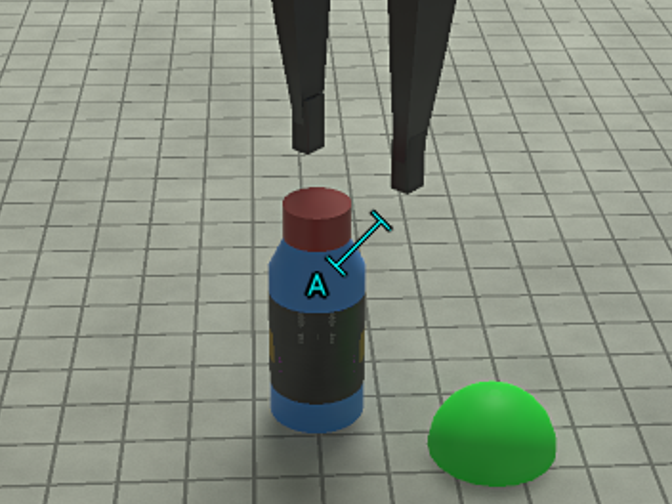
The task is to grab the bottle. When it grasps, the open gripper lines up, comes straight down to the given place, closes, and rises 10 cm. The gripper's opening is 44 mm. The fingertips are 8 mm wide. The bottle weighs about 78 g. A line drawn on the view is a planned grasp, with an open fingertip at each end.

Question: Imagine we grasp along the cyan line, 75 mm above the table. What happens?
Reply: A finger hits the bottle on the way in.
